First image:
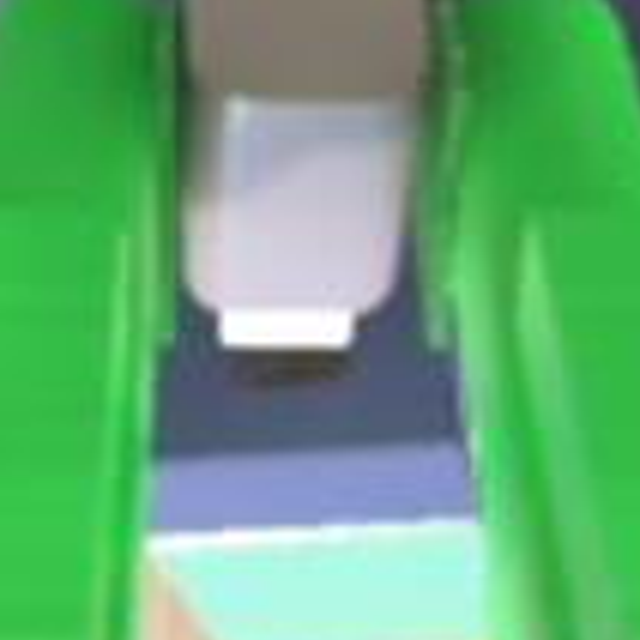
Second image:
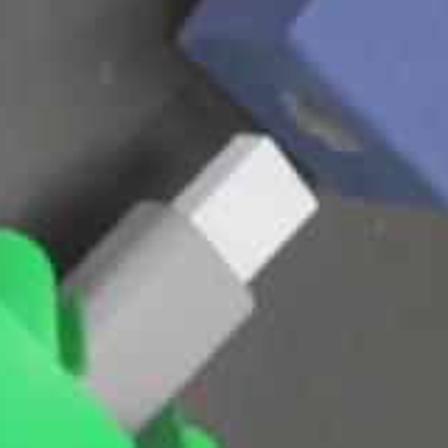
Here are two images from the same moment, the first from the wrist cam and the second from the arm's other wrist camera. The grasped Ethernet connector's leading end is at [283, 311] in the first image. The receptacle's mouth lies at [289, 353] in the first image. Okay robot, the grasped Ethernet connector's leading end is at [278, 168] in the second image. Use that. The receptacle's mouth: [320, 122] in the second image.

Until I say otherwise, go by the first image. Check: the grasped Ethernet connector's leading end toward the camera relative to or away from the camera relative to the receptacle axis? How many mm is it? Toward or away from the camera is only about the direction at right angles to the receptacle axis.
Away, 1.1 mm
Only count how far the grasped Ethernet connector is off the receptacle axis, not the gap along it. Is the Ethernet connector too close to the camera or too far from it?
Too far
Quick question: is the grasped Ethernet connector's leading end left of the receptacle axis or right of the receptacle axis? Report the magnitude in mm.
Right, 0.9 mm
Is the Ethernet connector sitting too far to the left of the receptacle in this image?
No
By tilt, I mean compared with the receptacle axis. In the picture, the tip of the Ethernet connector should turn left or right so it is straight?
right
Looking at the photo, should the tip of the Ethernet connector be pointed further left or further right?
It should be pointed further right.
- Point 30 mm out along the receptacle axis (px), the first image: [241, 227]
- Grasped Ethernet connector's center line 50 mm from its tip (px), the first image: [305, 46]
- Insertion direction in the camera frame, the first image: [0.14, 0.50, 0.86]
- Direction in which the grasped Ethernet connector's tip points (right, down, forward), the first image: [-0.03, 0.51, 0.86]
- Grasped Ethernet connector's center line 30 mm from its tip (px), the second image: [118, 338]
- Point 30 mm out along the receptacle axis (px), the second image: [187, 317]
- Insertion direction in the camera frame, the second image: [0.57, -0.82, 0.04]
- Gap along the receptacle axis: 7.6 mm
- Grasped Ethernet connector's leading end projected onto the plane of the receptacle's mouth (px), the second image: [312, 119]
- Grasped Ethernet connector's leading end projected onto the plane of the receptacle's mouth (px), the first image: [294, 340]
